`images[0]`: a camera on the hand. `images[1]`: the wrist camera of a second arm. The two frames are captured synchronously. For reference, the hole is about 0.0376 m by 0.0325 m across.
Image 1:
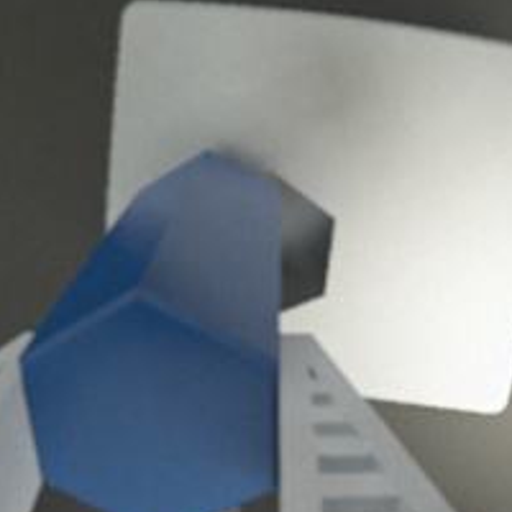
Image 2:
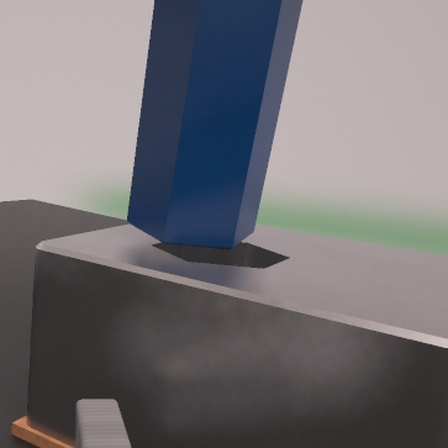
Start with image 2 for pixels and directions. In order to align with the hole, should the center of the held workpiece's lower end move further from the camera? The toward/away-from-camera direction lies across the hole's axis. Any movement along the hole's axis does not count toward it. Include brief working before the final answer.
Image 2: tip at (189, 229), hole at (219, 251)
Image 1: tip at (210, 226), hole at (261, 249)
Let g be the gap along the axis, d the offset away from image 2's camera, and s the offset to the right in image 2
s ≈ -9.0 mm
In image 2 it looks 5.2 mm out along the axis: 0.98 g + 0.2 d + 0.01 s = 5.2
In image 1 it looks 0.5 mm out along the axis: 0.24 g - 0.7 d - 0.68 s = 0.5
Solving: g = 3.5 mm, d = 9.2 mm
So: No
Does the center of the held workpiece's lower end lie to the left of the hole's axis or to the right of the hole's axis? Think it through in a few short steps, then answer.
Tip at (189, 229), hole at (219, 251)
Gap along the axis ≈ 3.5 mm
Pushed straight in, it lands at (188, 241)
Its miss has a component of 32.6 px to the left
Scale that way ≈ 3.63 px/mm
Offset = 32.6 / 3.63 = 9.0 mm
So: Left
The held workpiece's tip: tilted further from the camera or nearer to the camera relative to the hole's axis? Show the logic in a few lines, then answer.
If it were straight, the held workpiece would be seen about 80° from end-on
It's seen about 73° from end-on
Its tail end leans 80 - 73 = 7° nearer to the camera, so its tip points further from the camera
So: Further
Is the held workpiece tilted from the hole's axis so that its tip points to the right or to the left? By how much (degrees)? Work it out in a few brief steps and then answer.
Tip at (189, 229)
50 mm back along its center line: (220, 44)
If it were straight, that would be at (212, 44)
The difference has a component of 9.1 px to the right
At about 3.92 px/mm, that's 9.1 / 3.92 = 2.3 mm
Its tail end leans asin(2.3 / 50) = 3° that way, so its tip points to the left
So: Left, 3 degrees
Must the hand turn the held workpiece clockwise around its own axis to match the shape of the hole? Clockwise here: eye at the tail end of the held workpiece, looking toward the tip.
Yes
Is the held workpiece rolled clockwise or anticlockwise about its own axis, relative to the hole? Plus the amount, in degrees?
Anticlockwise, 6 degrees
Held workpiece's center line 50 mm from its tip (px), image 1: (183, 314)
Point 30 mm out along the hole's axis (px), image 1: (245, 283)
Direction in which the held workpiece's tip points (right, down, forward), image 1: [0.00, -0.43, 0.91]
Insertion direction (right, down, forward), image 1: [0.08, -0.33, 0.94]
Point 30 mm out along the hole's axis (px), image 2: (235, 138)
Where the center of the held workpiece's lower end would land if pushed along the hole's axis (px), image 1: (212, 223)
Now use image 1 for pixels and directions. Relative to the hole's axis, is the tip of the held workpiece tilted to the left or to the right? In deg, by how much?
Left, 5 degrees
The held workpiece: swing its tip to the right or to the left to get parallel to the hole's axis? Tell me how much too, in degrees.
Right, 5 degrees
